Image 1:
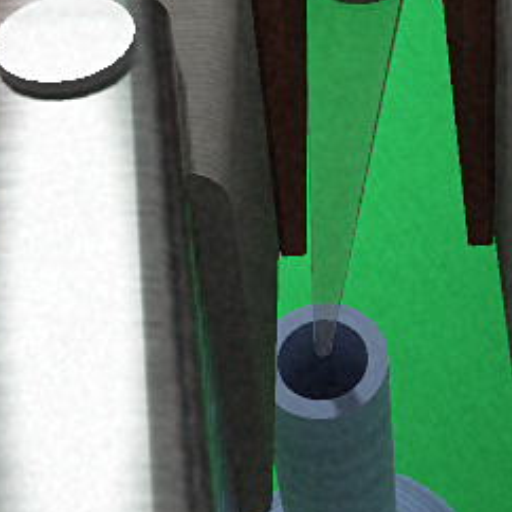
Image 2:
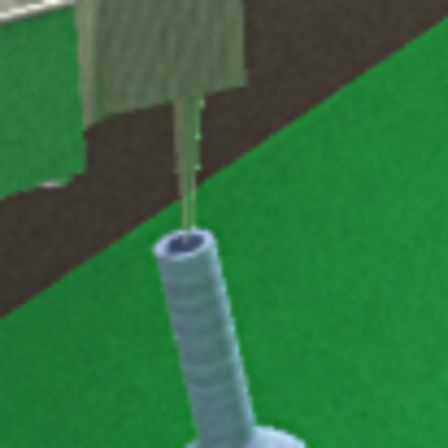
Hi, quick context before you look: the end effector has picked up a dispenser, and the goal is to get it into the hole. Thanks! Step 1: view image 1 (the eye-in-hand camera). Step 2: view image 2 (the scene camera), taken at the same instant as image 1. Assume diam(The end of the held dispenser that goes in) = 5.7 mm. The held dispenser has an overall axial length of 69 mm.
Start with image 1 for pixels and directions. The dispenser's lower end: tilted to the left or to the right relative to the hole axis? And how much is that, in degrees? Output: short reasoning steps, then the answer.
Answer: Lower end at (322, 349)
20 mm back along its center line: (341, 133)
If it were straight, that would be at (301, 173)
The difference has a component of 44.5 px to the right
At about 17.14 px/mm, that's 44.5 / 17.14 = 2.6 mm
Its top leans asin(2.6 / 20) = 7° that way, so its lower end points to the left
Answer: 7° left
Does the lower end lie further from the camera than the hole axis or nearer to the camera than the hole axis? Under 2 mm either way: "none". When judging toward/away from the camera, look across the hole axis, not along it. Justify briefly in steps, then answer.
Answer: Image 1: lower end at (322, 349), hole at (322, 359)
Image 2: lower end at (187, 240), hole at (184, 243)
Let g be the gap along the axis, d the offset away from image 1's camera, and s the offset to the right in image 1
s ≈ 0.1 mm
In image 1 it looks 0.6 mm out along the axis: 0.5 g + 0.87 d = 0.6
In image 2 it looks 0.3 mm out along the axis: 0.9 g + 0.17 d - 0.41 s = 0.3
Solving: g = 0.3 mm, d = 0.5 mm
Answer: none
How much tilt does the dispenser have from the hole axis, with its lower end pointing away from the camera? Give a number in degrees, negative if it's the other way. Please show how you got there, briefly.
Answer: If it were straight, the dispenser would be seen about 30° from end-on
It's seen about 39° from end-on
Its top leans 39 - 30 = 9° further from the camera, so its lower end points nearer to the camera
Answer: -9
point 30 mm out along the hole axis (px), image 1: (288, 73)
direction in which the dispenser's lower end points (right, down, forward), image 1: [-0.10, 0.76, 0.64]
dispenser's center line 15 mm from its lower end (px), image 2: (186, 148)
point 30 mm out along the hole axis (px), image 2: (141, 55)
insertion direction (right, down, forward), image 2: [0.20, 0.90, 0.39]
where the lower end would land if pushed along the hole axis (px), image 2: (188, 242)
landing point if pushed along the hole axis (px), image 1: (322, 351)
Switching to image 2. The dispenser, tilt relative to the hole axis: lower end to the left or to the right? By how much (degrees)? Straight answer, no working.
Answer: 10° left
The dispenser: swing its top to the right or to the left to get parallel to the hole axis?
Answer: left
